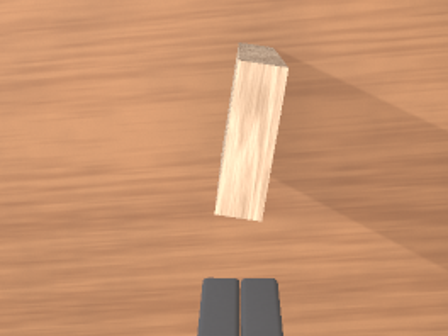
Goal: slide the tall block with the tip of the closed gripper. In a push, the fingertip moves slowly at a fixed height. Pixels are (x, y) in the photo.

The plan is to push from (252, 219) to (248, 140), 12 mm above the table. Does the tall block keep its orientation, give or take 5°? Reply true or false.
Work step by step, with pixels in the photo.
In the photo, it goes mostly up.
The center of mass is at (248, 118). Projected to the push's height, it's at (247, 104).
The push's line passes through the center of mass.
Pushing up, through the center of mass, slides it with almost no turn.
Answer: true
